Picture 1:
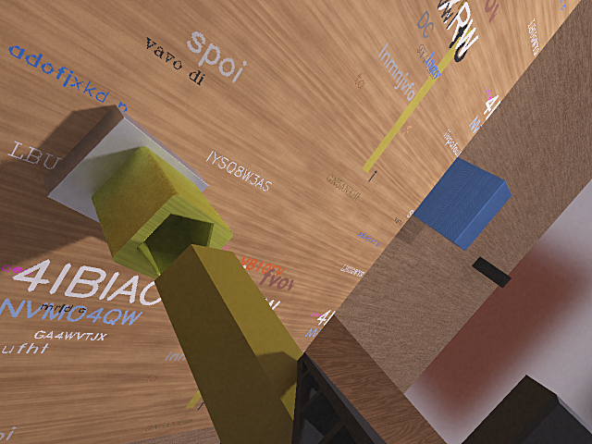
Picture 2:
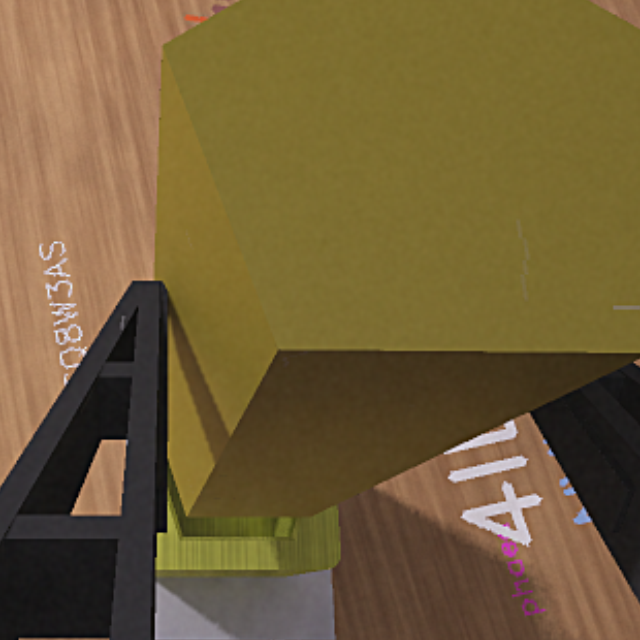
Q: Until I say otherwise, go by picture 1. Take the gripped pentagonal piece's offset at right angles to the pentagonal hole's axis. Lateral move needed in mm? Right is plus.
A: -1 mm
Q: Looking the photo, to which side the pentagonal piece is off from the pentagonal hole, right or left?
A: Right
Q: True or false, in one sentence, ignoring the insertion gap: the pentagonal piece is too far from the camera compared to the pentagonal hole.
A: True, it is too far from the camera.
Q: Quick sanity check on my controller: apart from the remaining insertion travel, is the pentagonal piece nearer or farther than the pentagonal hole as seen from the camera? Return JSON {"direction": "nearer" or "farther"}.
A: {"direction": "farther"}
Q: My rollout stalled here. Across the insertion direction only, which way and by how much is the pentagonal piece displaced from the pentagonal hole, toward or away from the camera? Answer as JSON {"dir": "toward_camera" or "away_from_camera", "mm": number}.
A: {"dir": "away_from_camera", "mm": 2}
